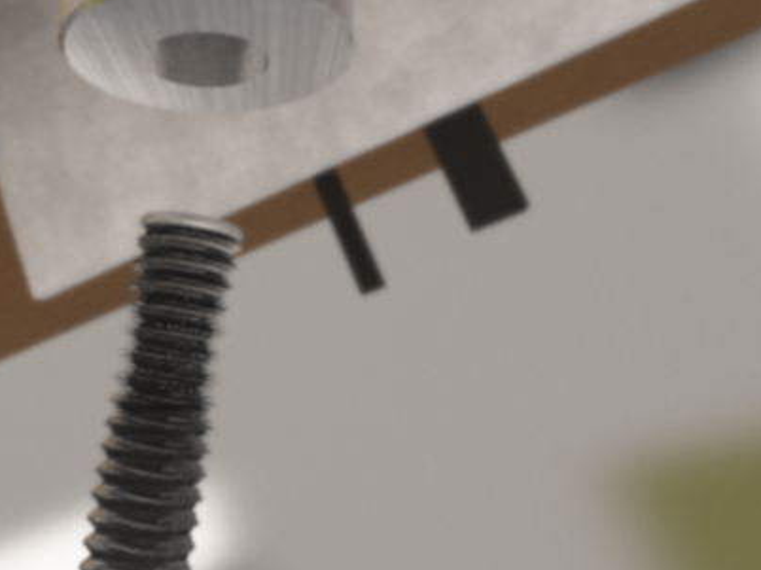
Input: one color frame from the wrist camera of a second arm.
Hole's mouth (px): x=206, y=62
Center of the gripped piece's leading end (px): x=192, y=224
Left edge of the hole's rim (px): x=142, y=60
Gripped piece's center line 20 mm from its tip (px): x=146, y=499
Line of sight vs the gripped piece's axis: 79°
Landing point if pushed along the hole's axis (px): x=198, y=70
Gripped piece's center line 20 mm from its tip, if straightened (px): x=181, y=501
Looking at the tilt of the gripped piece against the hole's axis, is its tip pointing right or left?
Right
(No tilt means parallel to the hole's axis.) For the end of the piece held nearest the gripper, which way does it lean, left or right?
left
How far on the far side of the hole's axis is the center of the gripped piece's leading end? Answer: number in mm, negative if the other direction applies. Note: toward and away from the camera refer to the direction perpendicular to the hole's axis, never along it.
1.4
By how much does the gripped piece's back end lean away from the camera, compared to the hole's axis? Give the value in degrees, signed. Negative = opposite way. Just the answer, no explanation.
-1
